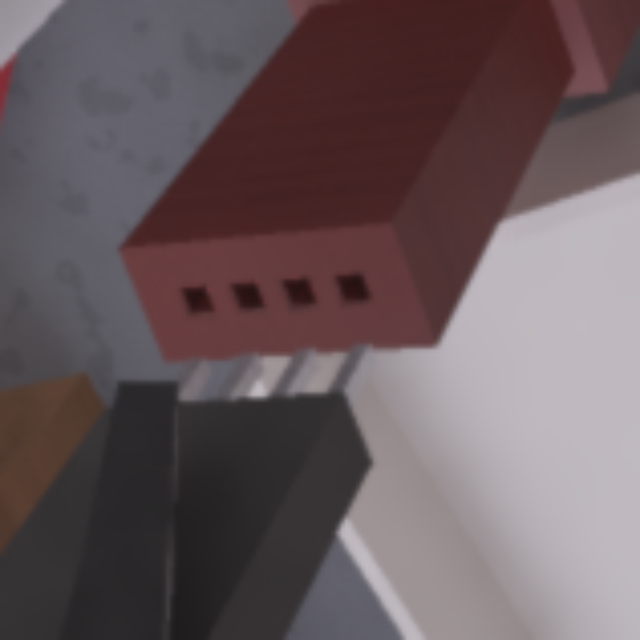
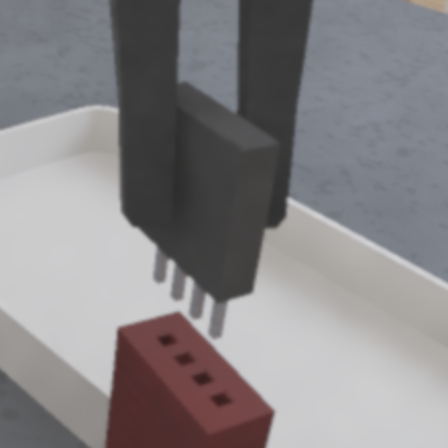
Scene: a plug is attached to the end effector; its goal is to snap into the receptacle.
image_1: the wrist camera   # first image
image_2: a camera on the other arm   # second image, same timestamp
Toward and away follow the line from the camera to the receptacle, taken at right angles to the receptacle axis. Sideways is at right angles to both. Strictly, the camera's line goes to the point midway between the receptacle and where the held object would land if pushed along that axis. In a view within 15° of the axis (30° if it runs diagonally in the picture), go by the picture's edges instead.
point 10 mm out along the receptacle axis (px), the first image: (220, 376)

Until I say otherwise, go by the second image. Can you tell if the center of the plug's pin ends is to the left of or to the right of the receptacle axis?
left
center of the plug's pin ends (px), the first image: (280, 360)
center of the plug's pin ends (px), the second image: (185, 307)
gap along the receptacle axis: 8.0 mm
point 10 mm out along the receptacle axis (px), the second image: (201, 313)
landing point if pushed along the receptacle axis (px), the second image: (179, 350)

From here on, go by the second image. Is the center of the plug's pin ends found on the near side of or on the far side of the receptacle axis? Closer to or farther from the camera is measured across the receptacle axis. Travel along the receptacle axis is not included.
far side

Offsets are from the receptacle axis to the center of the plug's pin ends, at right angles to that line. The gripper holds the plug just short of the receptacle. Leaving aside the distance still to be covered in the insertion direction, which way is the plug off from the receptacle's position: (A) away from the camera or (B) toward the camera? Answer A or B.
A
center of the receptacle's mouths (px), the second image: (193, 367)

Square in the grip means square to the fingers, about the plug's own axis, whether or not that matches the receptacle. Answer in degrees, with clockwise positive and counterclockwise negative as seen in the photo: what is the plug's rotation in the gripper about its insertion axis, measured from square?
-23°
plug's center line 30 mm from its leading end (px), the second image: (211, 120)
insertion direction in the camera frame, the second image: [-0.06, 0.87, 0.49]

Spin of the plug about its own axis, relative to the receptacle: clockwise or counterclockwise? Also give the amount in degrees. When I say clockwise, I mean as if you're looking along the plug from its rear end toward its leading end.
counterclockwise, 1°
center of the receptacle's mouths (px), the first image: (272, 296)
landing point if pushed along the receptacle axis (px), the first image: (319, 296)

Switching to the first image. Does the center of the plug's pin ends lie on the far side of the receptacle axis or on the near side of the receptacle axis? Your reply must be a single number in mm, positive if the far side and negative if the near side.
-3.0

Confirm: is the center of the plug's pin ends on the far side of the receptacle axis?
no

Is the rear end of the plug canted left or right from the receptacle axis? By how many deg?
0°
